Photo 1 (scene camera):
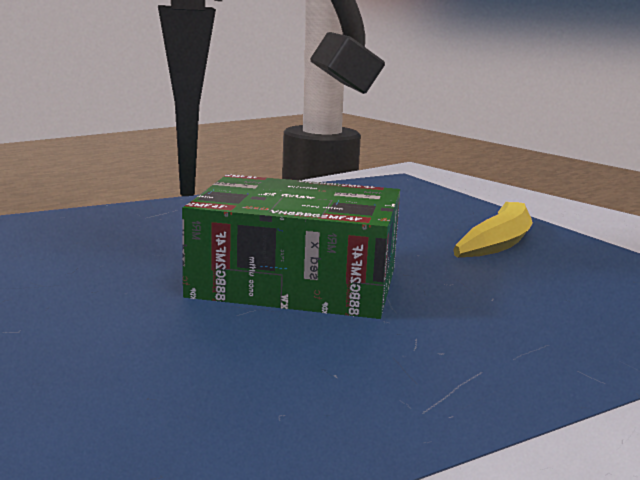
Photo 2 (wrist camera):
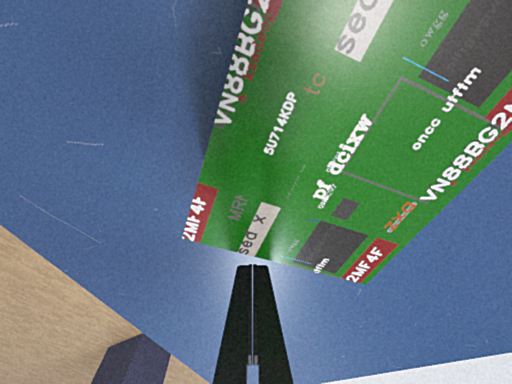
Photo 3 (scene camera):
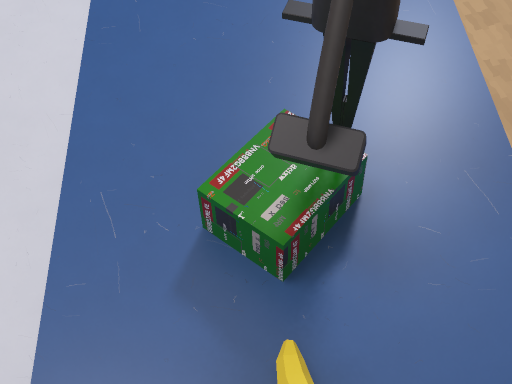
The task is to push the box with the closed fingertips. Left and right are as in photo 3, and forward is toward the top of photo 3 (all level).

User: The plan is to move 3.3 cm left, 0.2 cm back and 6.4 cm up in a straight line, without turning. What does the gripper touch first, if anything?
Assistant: Nothing
